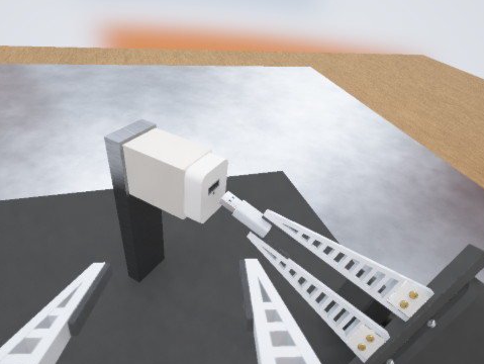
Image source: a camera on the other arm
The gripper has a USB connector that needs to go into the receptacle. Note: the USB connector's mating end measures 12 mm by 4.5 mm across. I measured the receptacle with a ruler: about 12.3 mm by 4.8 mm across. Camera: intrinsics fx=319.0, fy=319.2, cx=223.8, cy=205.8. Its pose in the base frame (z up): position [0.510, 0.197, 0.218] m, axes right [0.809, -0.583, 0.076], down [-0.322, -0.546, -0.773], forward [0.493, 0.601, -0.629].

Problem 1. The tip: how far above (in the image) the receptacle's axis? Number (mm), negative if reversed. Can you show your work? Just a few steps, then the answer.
Tip at [223, 196], receptacle at [214, 186]
Gap along the axis ≈ 8.1 mm
Pushed straight in, it lands at [212, 192]
Its miss has a component of 5.3 px toward the bottom of the picture
Scale that way ≈ 1.49 px/mm
Offset = 5.3 / 1.49 = 3.6 mm
Answer: -3.6
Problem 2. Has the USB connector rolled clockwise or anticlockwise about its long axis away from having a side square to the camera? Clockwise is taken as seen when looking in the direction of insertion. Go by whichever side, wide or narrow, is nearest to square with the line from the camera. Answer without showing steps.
anticlockwise
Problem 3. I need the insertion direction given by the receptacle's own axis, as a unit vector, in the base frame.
[-0.39, 0.92, 0.00]
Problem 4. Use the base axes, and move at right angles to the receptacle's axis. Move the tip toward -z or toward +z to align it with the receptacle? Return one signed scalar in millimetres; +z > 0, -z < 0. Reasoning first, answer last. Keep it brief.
Move toward the bottom of the picture ≈ -3.6 mm, along [-0.59, -0.25, -0.76]
Move further from the camera ≈ -1.8 mm, along [0.70, 0.30, -0.65]
z: -3.6 × -0.76 + -1.8 × -0.65 = 3.9 mm
Answer: 3.9
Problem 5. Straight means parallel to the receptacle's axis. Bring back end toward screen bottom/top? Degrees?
Toward screen top, 14°
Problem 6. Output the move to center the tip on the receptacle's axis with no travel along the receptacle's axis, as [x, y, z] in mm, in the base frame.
[0.8, 0.4, 3.9]
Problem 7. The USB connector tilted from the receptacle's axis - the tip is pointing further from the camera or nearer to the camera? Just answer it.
nearer
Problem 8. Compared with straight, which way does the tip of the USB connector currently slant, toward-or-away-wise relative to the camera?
Toward the camera
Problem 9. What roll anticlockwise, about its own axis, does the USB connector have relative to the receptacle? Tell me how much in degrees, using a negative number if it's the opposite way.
-11
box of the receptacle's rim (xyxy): [208, 179, 219, 194]
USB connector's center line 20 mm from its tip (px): [247, 214]
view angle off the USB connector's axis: 84 degrees
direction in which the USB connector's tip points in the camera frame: [-0.80, -0.60, 0.08]
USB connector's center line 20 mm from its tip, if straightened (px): [249, 207]
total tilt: 21 degrees
